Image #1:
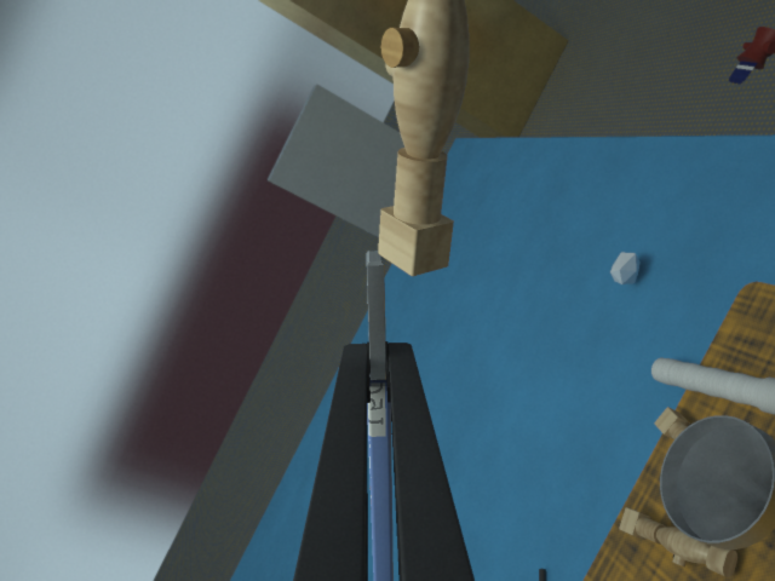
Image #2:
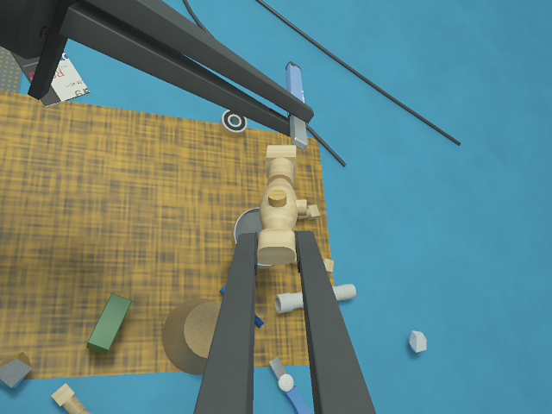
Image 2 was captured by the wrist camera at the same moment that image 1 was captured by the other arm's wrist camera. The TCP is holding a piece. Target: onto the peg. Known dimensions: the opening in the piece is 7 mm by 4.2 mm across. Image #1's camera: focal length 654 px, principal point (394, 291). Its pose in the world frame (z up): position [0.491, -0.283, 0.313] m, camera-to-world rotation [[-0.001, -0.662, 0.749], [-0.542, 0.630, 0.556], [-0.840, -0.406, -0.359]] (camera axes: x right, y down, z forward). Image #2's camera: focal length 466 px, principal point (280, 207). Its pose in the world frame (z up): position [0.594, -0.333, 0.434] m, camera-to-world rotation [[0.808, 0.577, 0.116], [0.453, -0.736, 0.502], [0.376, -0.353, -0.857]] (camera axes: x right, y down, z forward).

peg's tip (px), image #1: (375, 255)
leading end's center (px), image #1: (412, 260)
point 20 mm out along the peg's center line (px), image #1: (373, 171)
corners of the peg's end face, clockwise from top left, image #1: (367, 250), (382, 249), (383, 261), (367, 262)
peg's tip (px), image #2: (299, 144)
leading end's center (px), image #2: (281, 155)
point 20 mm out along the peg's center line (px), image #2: (301, 164)
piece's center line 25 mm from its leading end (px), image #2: (280, 185)
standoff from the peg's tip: 0.001 m
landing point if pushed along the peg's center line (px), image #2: (281, 154)
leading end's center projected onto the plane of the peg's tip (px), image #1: (412, 263)

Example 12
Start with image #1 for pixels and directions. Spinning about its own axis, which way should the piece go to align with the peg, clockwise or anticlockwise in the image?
It should go clockwise.

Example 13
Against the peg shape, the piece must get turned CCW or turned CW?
CW

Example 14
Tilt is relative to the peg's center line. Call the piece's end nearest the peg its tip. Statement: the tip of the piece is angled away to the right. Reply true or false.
false

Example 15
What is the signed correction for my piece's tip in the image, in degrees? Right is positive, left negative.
5°

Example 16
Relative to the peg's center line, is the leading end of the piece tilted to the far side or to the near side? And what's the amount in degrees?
near side, 1°

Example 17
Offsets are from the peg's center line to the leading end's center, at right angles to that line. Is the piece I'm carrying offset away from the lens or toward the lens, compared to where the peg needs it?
It's offset toward the lens.
